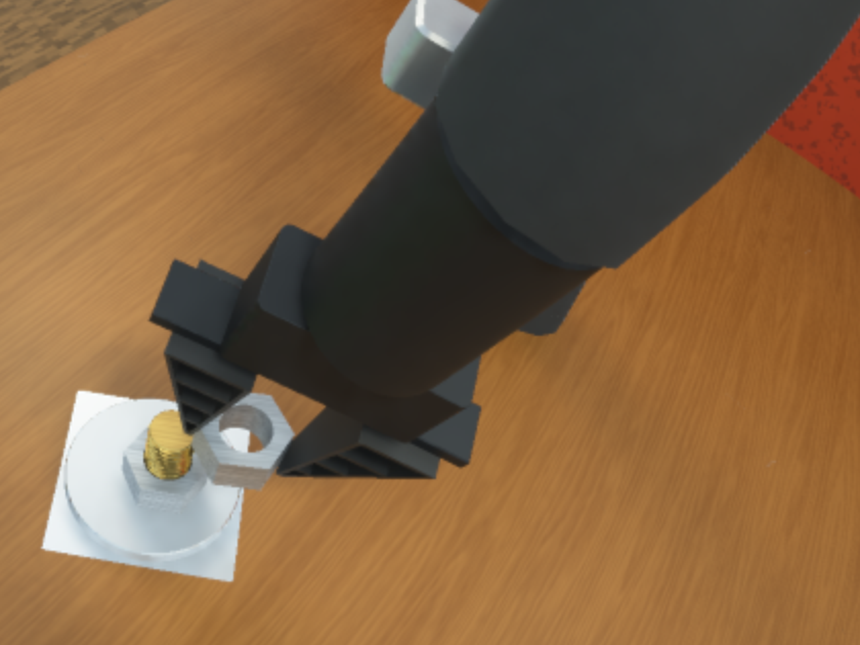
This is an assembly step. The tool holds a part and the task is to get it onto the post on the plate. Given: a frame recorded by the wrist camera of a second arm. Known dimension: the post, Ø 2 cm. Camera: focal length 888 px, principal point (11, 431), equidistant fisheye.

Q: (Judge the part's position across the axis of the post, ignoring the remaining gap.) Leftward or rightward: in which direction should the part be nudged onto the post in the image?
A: Leftward
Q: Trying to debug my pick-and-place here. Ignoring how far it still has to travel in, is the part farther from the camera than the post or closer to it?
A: Closer
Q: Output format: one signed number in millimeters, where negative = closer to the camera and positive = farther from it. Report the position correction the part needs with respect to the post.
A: 3.9
